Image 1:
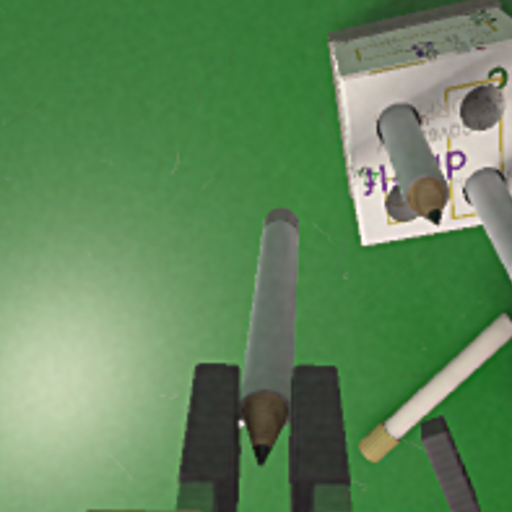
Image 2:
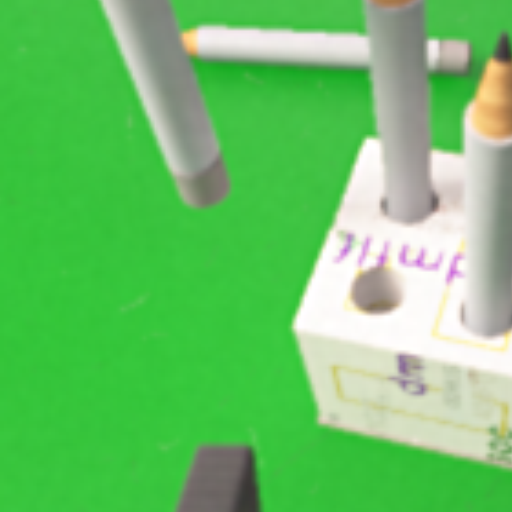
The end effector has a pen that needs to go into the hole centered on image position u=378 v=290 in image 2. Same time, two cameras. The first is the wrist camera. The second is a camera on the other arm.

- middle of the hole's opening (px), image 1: (405, 202)
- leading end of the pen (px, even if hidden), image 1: (281, 223)
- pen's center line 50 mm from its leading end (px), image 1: (274, 305)
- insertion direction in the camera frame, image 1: [0.04, -0.60, 0.80]
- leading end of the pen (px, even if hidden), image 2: (207, 191)
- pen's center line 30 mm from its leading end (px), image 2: (162, 70)
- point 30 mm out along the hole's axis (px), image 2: (365, 191)
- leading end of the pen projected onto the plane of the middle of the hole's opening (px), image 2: (222, 232)
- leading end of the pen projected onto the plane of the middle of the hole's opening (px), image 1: (281, 206)
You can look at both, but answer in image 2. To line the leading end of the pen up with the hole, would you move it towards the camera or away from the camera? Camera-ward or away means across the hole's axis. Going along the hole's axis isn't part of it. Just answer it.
towards
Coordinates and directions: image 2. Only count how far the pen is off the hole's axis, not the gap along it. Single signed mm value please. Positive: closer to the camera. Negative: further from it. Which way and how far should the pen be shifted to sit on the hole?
25
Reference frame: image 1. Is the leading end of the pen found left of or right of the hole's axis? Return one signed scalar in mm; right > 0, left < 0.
-38
